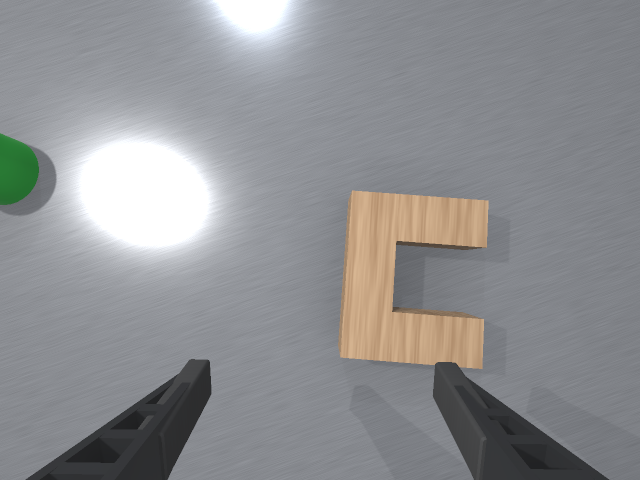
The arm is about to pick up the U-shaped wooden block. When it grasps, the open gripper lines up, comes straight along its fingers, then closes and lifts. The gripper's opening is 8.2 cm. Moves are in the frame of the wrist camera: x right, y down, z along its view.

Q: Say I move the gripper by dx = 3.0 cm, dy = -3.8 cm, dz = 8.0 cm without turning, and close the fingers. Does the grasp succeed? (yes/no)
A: yes

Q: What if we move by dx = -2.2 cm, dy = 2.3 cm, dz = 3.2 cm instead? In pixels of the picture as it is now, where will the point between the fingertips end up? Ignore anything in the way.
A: (274, 398)

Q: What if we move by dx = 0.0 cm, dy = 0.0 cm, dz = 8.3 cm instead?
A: (321, 322)
